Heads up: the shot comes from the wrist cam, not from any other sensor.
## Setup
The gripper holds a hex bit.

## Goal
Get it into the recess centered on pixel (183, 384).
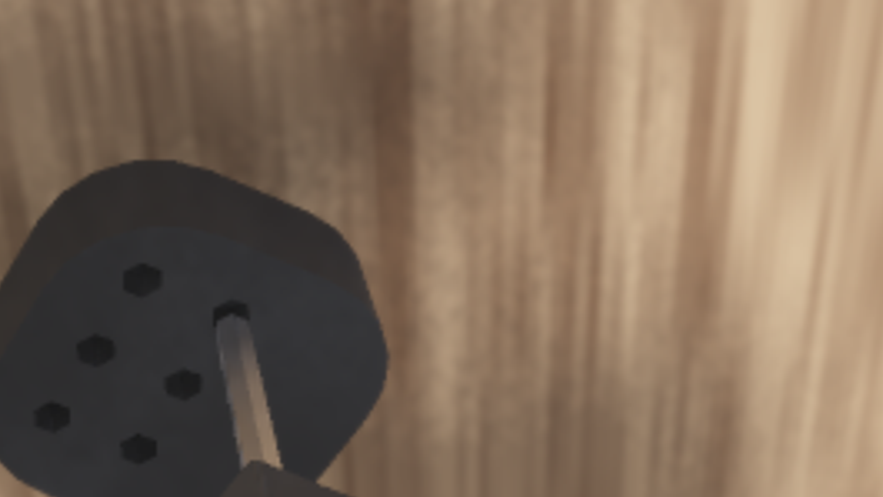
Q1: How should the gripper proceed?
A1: Shift the hex bit 5 mm to the left and 7 mm further from the camera. Then guide it straight in.
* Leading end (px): (231, 327)
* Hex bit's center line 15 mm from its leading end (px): (255, 438)
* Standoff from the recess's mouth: 1 mm
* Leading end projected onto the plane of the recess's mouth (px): (229, 317)
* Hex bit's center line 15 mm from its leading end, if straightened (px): (255, 438)
